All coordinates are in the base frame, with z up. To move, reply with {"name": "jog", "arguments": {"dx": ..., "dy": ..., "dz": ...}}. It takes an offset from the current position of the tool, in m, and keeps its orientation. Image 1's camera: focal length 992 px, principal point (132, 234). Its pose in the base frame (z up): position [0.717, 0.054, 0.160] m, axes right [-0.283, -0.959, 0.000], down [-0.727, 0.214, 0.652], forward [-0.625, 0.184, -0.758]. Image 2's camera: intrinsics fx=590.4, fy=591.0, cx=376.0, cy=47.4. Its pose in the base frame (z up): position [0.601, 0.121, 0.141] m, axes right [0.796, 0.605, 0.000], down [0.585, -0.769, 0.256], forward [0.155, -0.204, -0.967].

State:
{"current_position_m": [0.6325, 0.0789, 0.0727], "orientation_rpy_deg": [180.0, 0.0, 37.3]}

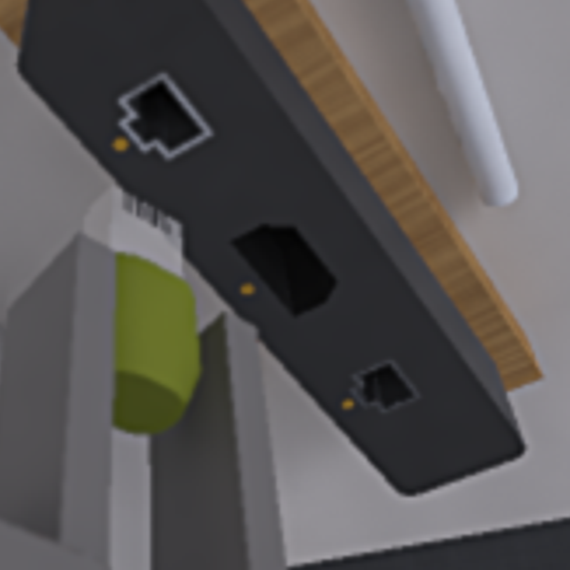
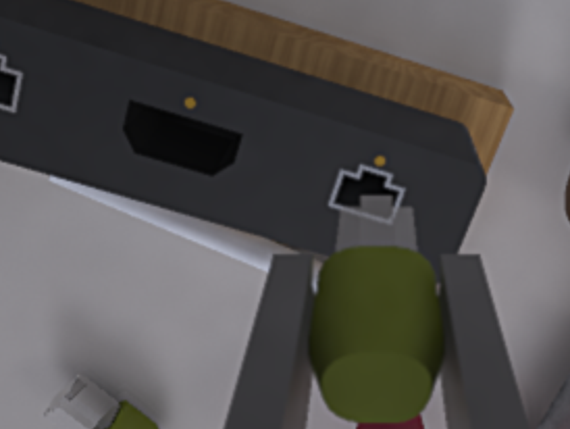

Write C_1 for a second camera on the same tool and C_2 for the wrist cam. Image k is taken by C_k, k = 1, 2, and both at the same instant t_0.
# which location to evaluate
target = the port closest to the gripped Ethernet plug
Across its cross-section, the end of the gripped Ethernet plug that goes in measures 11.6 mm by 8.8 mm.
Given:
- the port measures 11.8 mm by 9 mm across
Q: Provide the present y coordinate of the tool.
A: 0.0789
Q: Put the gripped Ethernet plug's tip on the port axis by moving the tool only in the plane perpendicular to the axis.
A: {"name": "jog", "arguments": {"dx": 0.0020, "dy": -0.0059, "dz": 0.0000}}
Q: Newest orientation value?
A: [180.0, 0.0, 37.3]
